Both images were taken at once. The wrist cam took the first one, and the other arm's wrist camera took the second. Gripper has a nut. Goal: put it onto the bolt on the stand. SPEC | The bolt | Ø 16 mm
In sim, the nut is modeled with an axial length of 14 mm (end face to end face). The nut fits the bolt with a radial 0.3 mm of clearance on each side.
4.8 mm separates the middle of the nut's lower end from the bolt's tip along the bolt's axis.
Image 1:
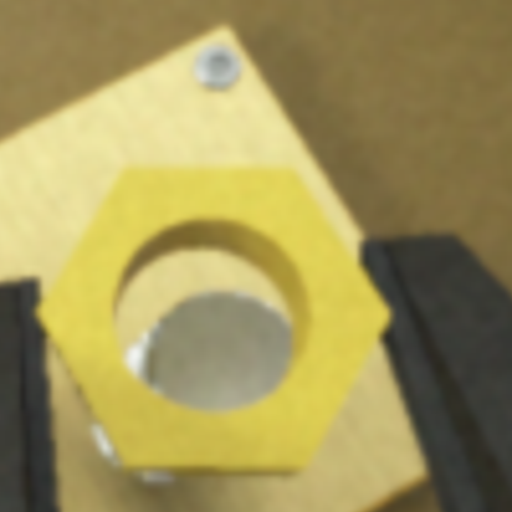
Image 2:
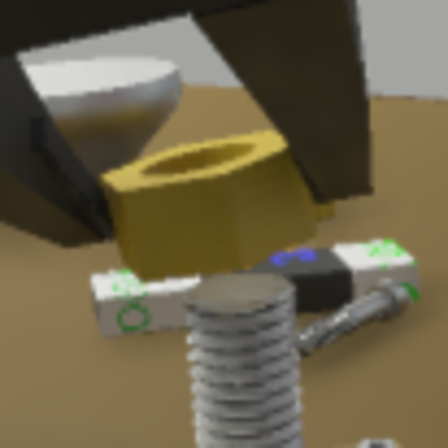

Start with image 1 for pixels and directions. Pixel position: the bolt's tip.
(227, 365)
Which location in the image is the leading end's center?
(202, 336)
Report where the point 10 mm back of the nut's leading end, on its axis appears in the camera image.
(208, 319)
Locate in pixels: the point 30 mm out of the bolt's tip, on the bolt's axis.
(311, 308)
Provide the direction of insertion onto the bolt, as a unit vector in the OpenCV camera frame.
[-0.03, 0.30, 0.95]
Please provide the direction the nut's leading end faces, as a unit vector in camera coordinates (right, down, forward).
[0.11, 0.28, 0.95]
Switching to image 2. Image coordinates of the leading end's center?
(217, 251)
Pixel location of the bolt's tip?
(239, 287)
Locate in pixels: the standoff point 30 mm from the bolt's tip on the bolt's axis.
(224, 76)
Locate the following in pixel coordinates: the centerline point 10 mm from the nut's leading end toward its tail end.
(202, 184)
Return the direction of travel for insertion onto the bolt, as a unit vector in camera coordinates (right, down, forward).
[0.10, 0.95, 0.29]
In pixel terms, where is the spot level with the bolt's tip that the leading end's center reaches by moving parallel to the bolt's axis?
(220, 283)
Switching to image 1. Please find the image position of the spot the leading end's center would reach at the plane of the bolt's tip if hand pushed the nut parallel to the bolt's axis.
(192, 344)
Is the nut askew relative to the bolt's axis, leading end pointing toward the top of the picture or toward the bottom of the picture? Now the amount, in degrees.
1.0° up
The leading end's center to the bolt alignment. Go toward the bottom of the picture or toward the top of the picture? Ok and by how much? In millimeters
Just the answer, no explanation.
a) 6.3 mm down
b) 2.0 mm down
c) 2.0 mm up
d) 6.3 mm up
b
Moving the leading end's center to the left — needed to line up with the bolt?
No
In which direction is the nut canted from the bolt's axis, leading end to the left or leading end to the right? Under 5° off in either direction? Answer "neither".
Right
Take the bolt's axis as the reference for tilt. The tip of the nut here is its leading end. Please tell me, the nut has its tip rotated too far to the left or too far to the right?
Too far to the right.
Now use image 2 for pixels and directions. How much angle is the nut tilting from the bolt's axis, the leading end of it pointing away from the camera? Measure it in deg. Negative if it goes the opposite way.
-1.1
